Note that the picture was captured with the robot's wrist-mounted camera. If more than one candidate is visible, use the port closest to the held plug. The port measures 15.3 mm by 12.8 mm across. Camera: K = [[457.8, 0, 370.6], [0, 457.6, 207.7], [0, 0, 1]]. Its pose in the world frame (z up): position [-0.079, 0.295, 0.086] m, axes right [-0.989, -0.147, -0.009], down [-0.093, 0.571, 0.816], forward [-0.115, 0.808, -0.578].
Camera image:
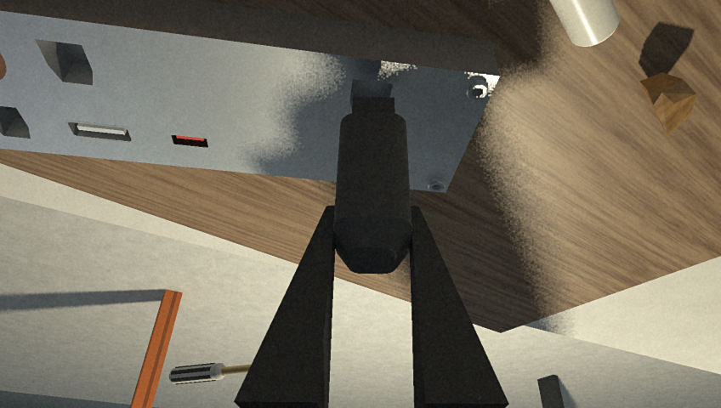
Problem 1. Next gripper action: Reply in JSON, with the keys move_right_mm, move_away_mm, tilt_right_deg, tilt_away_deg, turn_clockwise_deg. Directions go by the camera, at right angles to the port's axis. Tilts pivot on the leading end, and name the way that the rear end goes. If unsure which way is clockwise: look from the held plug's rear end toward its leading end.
{"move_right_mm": -1.3, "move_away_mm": 3.6, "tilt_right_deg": 0, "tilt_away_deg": 1, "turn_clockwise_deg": 8}

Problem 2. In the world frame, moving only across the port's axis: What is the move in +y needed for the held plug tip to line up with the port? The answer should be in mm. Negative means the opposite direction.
4

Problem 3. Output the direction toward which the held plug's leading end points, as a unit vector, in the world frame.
[0.00, 0.01, -1.00]

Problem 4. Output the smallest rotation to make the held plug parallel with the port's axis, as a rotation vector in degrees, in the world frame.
[-1, 0, 0]

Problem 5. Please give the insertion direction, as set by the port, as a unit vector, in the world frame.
[0.00, 0.00, -1.00]

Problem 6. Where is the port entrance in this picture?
[369, 100]

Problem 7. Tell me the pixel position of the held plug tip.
[373, 115]

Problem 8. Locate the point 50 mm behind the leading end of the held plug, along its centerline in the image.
[372, 256]

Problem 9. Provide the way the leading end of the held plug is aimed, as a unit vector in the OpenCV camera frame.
[0.01, -0.81, 0.59]

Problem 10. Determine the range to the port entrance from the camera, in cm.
15.4 cm

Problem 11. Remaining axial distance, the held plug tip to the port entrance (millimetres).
11 mm

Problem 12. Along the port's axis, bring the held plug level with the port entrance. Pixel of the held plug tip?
[373, 91]

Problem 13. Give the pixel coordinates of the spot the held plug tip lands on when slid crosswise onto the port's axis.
[369, 123]
